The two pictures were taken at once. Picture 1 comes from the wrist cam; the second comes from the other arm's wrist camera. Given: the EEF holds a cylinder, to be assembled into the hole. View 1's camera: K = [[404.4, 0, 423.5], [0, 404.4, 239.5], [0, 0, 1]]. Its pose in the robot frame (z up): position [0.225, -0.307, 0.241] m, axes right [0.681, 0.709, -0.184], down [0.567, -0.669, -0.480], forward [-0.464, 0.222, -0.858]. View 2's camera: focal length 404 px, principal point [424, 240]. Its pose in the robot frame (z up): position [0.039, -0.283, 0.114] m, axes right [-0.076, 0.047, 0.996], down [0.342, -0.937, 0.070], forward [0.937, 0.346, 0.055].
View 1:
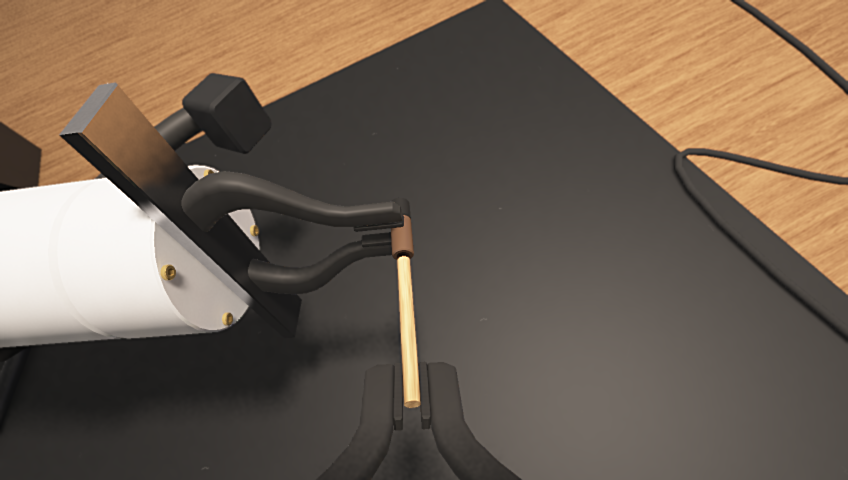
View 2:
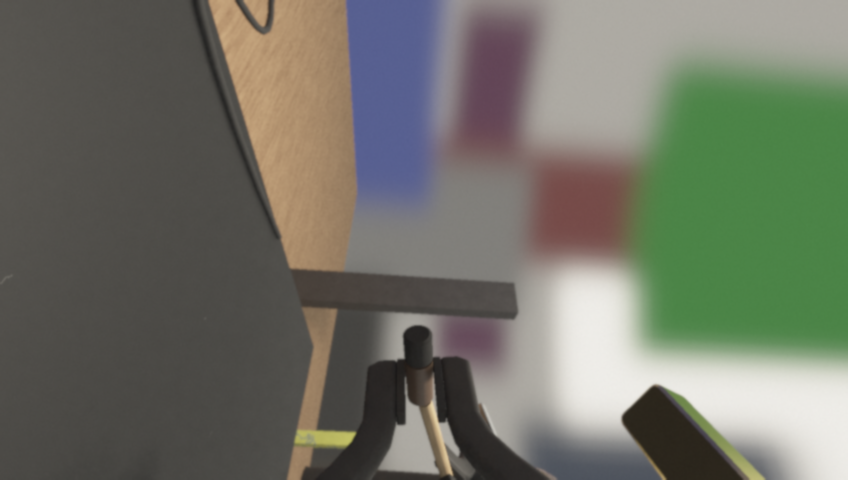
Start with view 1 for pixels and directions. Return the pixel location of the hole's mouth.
[403, 255]
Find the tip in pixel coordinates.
[403, 260]
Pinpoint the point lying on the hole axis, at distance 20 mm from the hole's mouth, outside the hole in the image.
[406, 308]
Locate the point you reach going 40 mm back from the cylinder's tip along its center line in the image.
[410, 373]
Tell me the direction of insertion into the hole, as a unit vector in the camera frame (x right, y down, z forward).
[-0.09, -0.80, 0.60]
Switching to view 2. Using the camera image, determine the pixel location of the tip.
[424, 400]
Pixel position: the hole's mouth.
[420, 395]
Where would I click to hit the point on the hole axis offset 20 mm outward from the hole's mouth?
[422, 437]
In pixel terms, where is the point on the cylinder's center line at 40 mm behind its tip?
[445, 471]
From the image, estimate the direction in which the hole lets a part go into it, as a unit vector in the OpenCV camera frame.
[-0.03, -0.84, -0.54]
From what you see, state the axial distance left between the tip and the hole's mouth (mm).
3 mm
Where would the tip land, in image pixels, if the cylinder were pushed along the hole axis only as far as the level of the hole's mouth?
[424, 394]
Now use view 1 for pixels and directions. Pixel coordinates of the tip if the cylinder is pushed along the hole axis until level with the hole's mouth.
[403, 254]
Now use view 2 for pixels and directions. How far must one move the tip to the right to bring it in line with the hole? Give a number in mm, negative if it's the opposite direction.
-1
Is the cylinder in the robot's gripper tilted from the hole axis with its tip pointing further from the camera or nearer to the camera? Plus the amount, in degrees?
Nearer, 1°
